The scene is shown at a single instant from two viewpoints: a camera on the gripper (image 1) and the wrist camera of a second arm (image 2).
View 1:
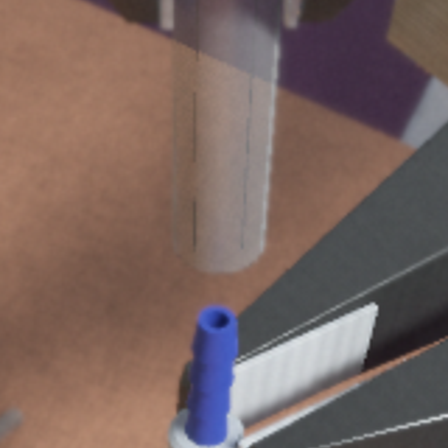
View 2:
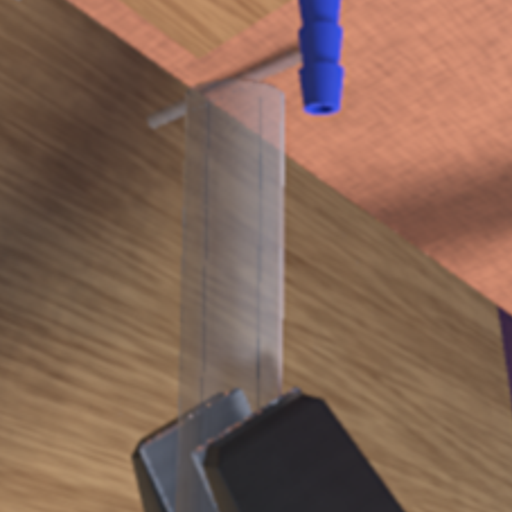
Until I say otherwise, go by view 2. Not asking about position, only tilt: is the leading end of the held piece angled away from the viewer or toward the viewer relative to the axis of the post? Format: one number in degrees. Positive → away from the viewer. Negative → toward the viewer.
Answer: -2
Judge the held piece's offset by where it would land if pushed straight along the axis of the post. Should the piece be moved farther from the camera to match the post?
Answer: Yes
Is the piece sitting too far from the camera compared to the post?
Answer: No
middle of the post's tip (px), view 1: (217, 319)
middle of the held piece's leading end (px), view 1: (218, 243)
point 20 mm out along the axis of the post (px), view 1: (233, 147)
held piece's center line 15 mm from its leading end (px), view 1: (222, 118)
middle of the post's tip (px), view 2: (321, 109)
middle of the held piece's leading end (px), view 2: (235, 93)
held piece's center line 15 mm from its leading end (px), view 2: (232, 256)
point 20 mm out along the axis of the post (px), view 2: (326, 314)
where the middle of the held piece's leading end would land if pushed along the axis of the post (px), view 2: (235, 89)
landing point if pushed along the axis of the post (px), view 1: (218, 246)
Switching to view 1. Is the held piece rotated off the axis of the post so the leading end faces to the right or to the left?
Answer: right
